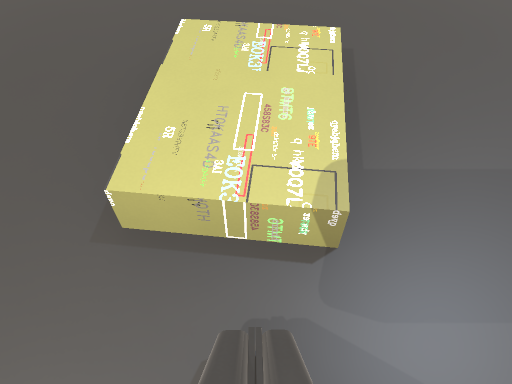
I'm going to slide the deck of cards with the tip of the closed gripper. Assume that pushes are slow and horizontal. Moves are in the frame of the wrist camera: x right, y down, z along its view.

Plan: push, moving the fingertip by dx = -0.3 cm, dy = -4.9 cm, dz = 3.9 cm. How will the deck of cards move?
It slides along with almost no turn.
